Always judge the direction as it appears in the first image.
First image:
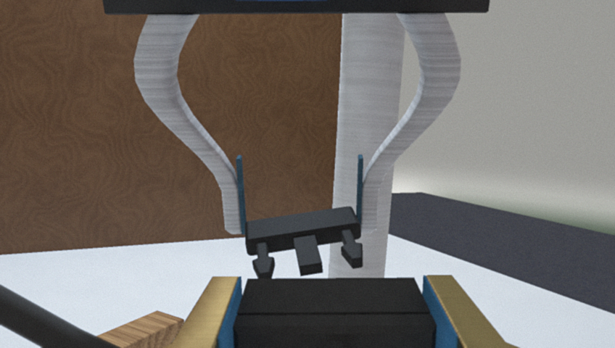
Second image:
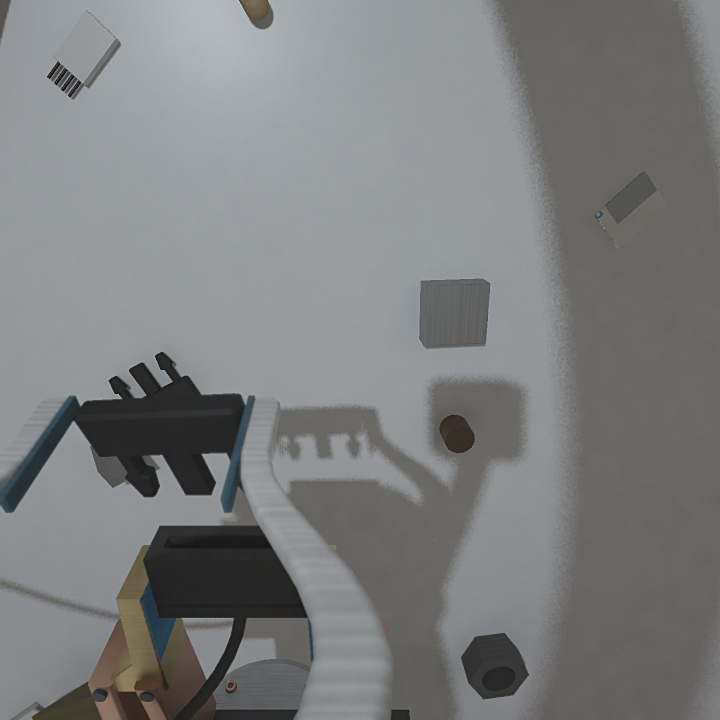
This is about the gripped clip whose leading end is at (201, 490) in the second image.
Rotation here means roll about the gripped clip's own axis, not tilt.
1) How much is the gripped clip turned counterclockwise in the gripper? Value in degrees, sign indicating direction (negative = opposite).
5
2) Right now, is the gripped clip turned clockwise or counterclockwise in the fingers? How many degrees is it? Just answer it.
Counterclockwise, 5°
